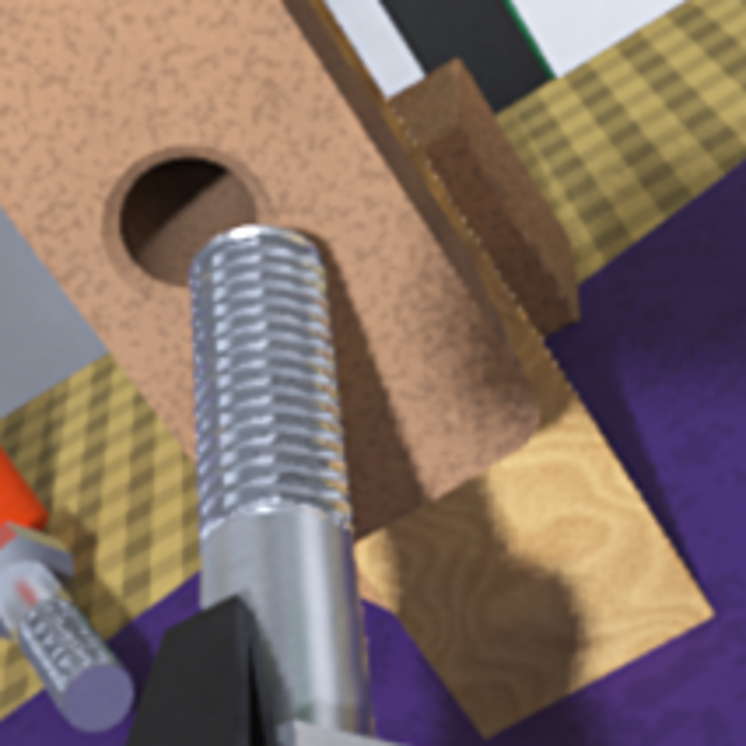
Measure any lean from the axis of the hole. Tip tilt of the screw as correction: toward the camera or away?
As correction, the tip should be tilted 24° away from the camera.
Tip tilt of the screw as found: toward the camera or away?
As found, the tip is tilted 24° toward the camera.
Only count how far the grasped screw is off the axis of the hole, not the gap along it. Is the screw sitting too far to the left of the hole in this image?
No
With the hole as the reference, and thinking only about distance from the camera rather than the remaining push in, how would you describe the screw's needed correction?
Closer to the camera
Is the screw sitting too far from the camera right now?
Yes
